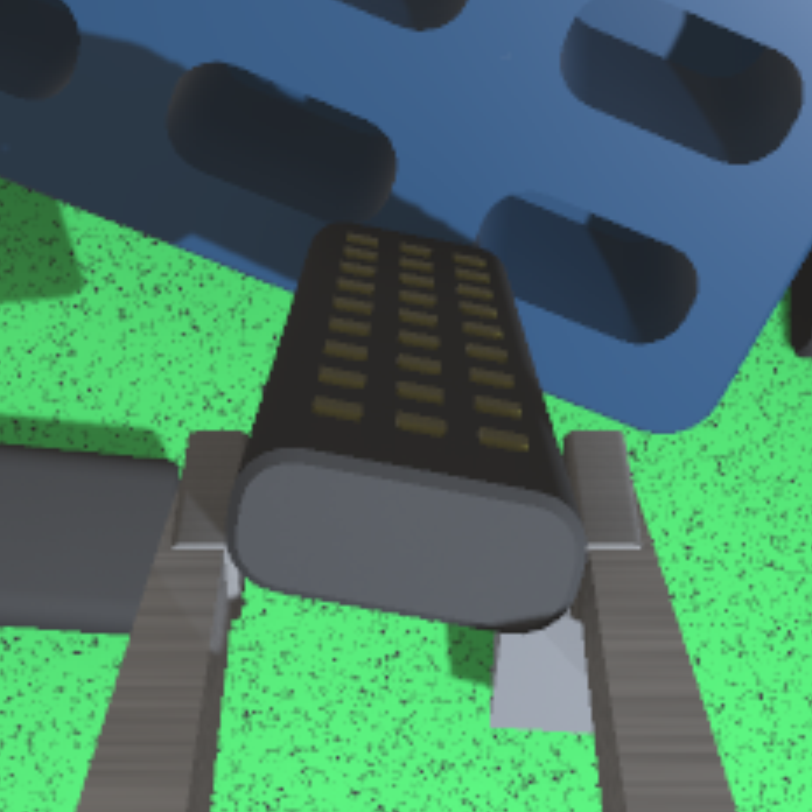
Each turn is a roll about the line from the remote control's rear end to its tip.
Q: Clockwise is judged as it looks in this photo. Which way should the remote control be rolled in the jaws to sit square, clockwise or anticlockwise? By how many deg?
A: Anticlockwise, 11°

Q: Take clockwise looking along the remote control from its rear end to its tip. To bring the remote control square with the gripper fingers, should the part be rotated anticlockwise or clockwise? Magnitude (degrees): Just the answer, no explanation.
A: Anticlockwise, 11°
